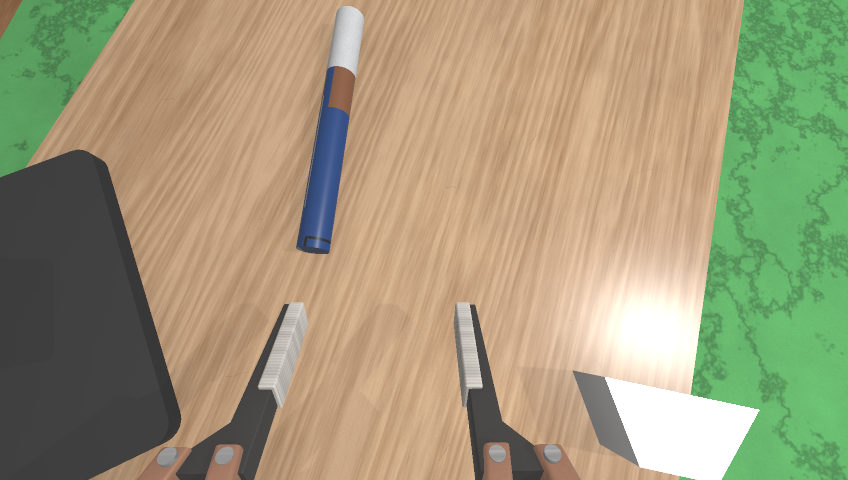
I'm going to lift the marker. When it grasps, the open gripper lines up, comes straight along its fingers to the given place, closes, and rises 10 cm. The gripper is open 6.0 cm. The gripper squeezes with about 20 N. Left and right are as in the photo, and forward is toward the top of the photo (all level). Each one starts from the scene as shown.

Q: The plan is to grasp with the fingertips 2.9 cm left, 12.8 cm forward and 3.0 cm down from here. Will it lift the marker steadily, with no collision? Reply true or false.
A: false

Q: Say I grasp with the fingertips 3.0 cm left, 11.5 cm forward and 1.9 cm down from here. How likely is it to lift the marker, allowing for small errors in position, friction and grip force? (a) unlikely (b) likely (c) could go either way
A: c

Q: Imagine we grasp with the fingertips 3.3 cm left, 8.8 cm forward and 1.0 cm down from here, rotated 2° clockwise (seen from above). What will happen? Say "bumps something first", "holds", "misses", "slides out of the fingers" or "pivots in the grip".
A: misses

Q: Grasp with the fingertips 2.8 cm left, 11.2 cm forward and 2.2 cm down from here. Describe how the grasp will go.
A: It's held firmly, and lifts cleanly.

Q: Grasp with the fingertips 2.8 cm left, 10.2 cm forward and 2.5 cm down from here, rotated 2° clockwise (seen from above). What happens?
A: It's held firmly, and lifts cleanly.

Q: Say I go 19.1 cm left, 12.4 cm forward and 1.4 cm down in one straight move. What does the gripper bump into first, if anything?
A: Nothing
